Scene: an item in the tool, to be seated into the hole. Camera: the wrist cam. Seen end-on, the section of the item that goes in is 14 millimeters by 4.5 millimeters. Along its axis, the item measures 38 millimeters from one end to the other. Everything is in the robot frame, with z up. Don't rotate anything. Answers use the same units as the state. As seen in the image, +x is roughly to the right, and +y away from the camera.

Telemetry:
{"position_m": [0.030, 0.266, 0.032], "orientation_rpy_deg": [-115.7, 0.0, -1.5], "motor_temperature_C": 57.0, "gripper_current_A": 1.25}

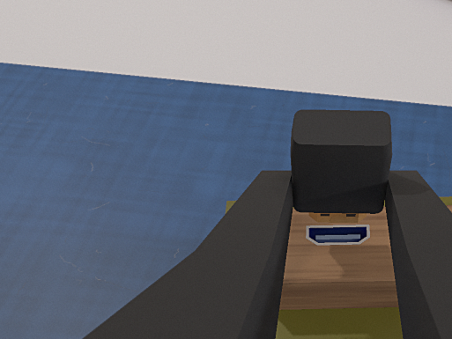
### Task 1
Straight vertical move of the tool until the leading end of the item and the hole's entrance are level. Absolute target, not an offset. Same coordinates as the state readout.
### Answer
[0.030, 0.266, 0.025]
